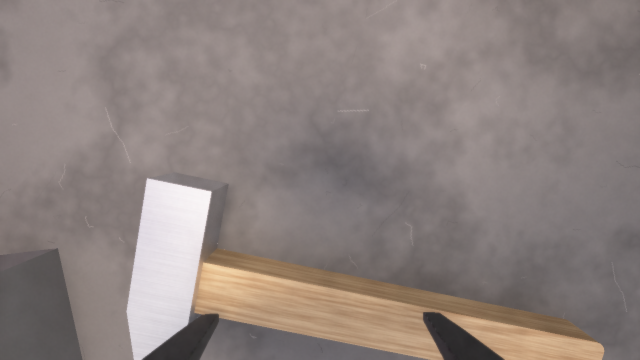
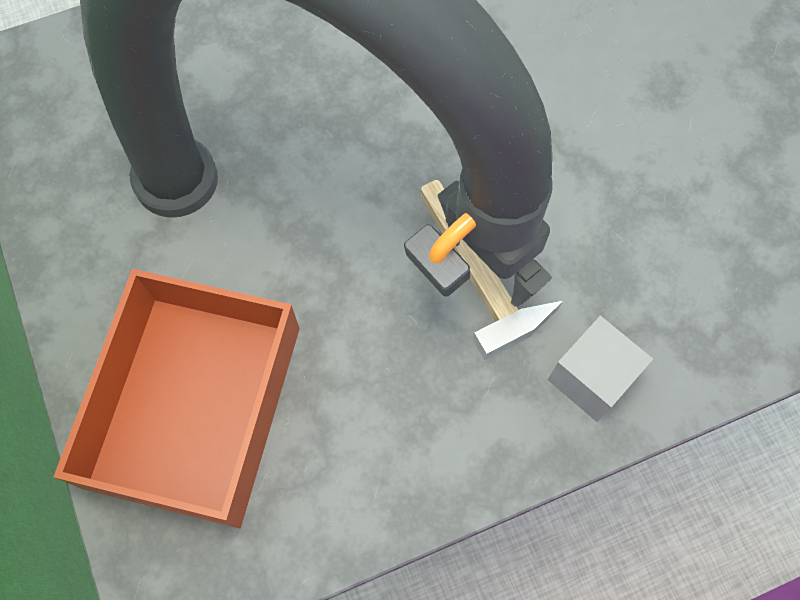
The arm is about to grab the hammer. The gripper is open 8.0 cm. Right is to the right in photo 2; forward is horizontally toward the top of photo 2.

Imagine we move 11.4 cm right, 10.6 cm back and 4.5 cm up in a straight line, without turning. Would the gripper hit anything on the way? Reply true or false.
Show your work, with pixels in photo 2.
Path of the gripper's tip: (484, 273) to (618, 362)
Height above the table: 2.3 cm to 6.8 cm
After 6.7 cm, a finger hits the plastic cube at (580, 338).
Answer: true
